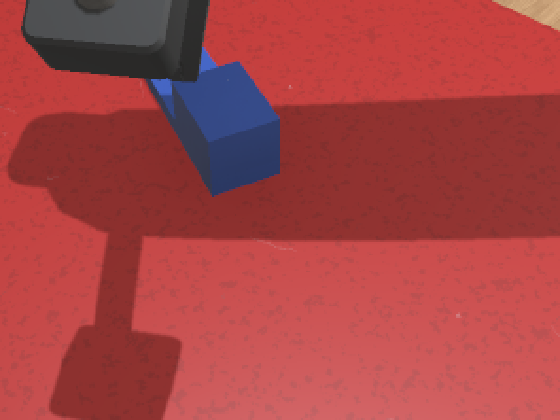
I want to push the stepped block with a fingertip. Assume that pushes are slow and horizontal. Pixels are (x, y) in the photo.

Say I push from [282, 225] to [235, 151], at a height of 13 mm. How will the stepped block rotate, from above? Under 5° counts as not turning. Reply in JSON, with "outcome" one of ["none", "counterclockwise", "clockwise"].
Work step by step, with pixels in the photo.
In the photo, it goes mostly up.
The center of mass is at [214, 114].
The push's line passes through the center of mass.
Pushing up, through the center of mass, slides it with almost no turn.
Answer: {"outcome": "none"}
